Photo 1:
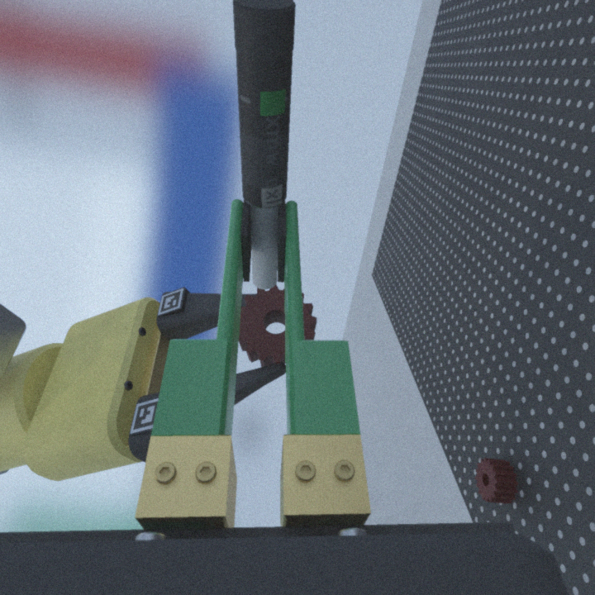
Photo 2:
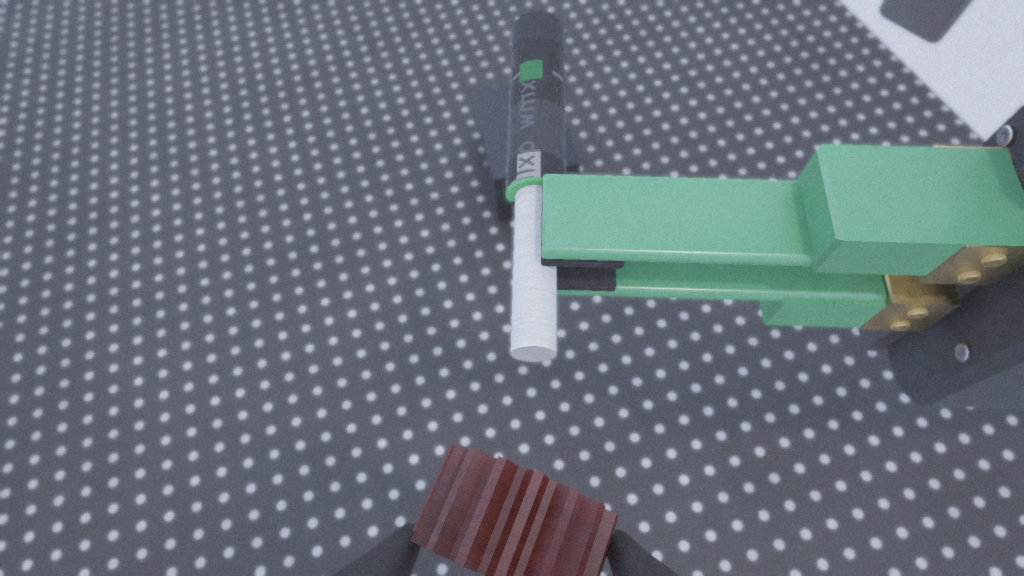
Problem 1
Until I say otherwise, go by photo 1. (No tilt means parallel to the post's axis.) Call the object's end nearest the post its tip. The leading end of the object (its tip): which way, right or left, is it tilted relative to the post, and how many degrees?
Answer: Left, 2°
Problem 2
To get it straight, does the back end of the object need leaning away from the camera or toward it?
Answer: Toward the camera
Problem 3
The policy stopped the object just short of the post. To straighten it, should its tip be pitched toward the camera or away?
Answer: Its tip should be pitched away from the camera.
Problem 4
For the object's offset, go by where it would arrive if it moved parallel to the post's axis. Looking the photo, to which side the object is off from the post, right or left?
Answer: Right
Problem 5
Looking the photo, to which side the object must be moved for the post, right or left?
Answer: Left
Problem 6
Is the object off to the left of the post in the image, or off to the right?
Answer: It's off to the right.
